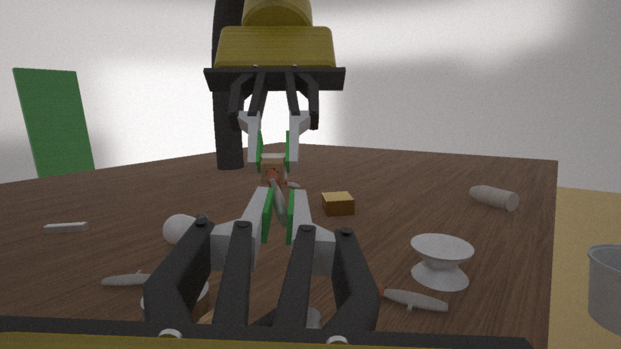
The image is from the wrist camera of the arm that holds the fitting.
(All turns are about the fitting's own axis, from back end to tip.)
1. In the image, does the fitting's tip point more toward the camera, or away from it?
Away
